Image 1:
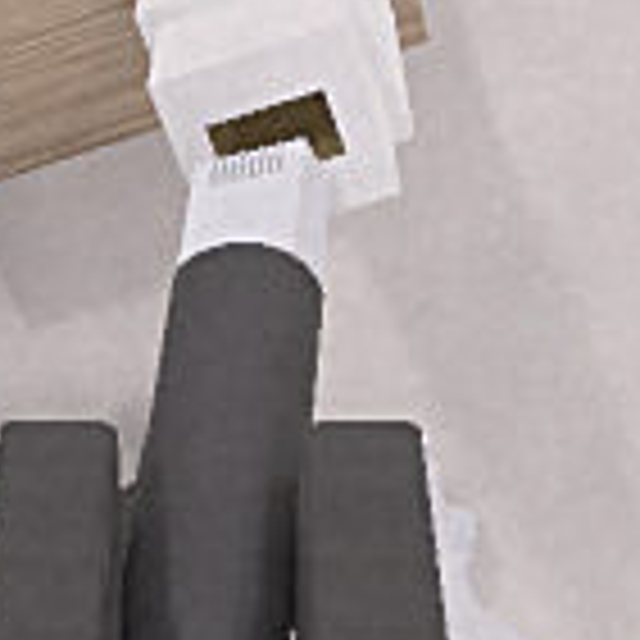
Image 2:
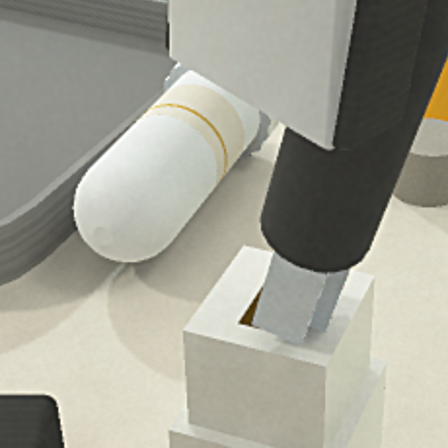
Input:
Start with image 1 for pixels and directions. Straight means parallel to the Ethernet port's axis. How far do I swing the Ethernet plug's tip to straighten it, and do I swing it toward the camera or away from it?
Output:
19°, away from the camera
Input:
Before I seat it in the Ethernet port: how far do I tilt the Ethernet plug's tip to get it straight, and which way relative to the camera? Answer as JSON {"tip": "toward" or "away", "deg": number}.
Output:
{"tip": "away", "deg": 19}
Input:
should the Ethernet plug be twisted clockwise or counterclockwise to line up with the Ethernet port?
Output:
clockwise
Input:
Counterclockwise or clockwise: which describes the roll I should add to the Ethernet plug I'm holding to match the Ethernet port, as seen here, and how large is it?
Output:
Clockwise, 2°.
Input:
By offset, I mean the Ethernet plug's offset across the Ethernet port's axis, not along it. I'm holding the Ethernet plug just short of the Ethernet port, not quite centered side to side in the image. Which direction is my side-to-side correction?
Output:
Rightward.
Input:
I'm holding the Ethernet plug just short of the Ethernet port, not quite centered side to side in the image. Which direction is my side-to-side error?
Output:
Leftward.
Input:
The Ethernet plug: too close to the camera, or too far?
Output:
Too far
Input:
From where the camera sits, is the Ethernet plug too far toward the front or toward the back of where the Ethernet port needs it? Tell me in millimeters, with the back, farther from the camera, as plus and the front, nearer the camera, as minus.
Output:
+2.6 mm
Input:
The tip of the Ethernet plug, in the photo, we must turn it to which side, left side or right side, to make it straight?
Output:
left
